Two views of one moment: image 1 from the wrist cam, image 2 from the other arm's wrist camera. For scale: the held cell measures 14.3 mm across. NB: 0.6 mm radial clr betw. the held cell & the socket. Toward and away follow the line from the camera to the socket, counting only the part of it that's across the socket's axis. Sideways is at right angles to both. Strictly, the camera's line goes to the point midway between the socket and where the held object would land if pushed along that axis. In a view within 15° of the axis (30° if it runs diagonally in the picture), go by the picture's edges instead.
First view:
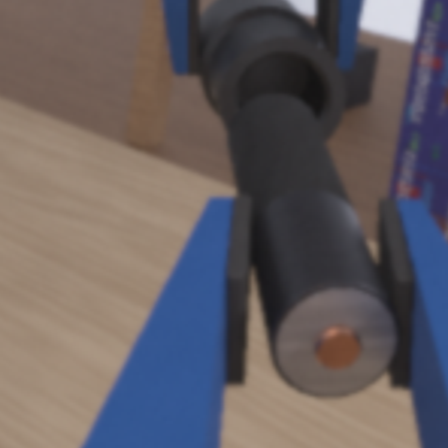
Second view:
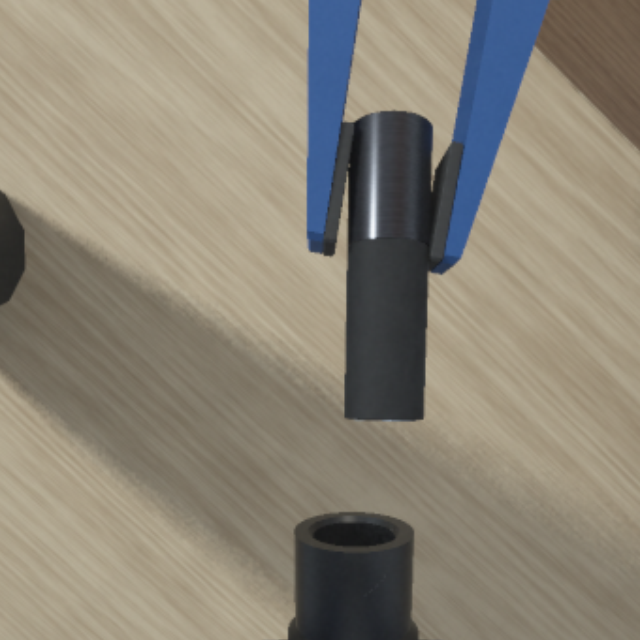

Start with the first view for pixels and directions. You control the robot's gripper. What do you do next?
Swing the held cell's rear end 4.4° right and 6.3° toward the camera, pivoting on its tip. Shift the held cell 4 mm right and 3 mm away from the camera. Then guide it straight in.
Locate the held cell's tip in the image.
(272, 135)
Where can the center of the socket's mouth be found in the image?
(282, 99)
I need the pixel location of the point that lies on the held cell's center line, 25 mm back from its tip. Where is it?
(298, 220)
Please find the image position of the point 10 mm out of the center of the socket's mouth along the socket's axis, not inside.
(292, 116)
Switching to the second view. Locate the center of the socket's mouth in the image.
(353, 530)
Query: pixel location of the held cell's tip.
(383, 420)
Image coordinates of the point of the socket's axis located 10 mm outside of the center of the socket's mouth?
(354, 479)
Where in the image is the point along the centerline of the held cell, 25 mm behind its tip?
(387, 277)
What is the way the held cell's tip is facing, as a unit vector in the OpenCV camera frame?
[-0.02, 0.99, 0.11]
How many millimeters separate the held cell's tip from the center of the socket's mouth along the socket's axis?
21 mm
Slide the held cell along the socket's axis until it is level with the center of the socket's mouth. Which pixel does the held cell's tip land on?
(381, 531)
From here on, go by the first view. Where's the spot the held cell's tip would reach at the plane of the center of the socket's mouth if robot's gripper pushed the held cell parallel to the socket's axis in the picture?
(253, 97)
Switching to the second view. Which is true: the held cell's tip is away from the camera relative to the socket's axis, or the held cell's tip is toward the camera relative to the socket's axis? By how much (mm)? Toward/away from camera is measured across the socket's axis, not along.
0 mm
